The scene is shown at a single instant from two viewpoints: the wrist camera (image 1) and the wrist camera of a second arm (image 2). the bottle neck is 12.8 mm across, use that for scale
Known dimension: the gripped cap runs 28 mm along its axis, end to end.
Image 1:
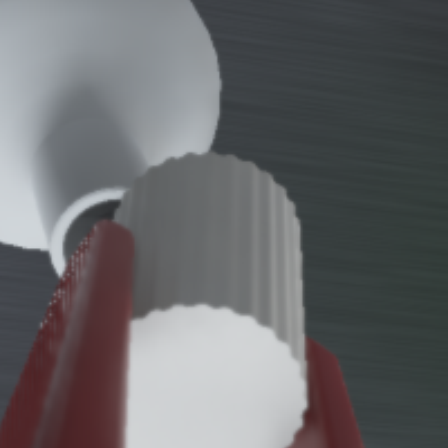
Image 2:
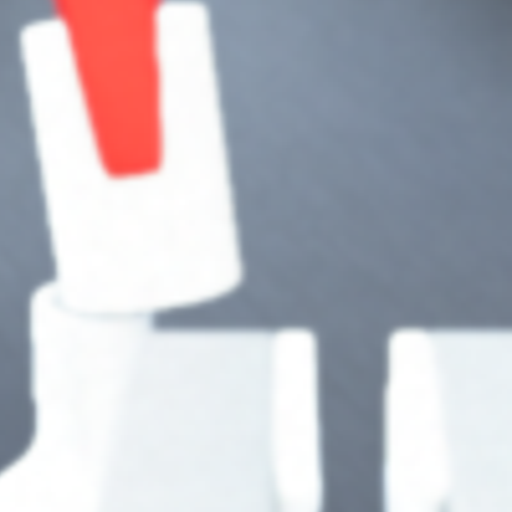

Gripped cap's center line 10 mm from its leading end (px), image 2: (139, 197)

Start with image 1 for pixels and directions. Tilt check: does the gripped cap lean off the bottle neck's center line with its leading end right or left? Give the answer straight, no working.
Right

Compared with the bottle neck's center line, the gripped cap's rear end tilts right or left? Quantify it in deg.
13 degrees left

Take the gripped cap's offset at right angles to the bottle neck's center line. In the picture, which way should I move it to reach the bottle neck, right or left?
left

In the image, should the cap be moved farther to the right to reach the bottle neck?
No
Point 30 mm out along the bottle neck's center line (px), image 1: (175, 416)
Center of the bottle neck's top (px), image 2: (93, 300)
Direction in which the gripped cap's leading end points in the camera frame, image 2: [0.13, 0.95, 0.28]
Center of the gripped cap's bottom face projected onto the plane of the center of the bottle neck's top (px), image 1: (197, 217)
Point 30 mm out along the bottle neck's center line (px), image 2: (85, 33)
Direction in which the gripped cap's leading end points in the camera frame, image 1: [0.06, -0.48, 0.87]
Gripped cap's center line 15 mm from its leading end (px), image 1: (201, 315)
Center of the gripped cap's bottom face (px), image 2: (153, 289)
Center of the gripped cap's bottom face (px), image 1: (205, 235)

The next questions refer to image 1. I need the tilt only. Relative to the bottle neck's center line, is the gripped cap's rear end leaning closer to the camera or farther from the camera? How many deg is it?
5 degrees closer

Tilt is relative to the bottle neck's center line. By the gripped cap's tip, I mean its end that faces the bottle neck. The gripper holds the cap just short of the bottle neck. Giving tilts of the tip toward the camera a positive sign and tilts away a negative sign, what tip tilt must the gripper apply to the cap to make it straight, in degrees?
+5°
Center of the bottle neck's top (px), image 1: (113, 244)
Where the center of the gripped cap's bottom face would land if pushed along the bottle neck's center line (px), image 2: (153, 321)

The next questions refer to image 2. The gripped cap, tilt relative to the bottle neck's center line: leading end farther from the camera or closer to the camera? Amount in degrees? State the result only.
12 degrees closer

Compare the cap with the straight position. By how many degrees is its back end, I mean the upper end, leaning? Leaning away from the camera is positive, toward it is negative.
+12°

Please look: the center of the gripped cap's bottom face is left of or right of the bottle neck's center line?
Right
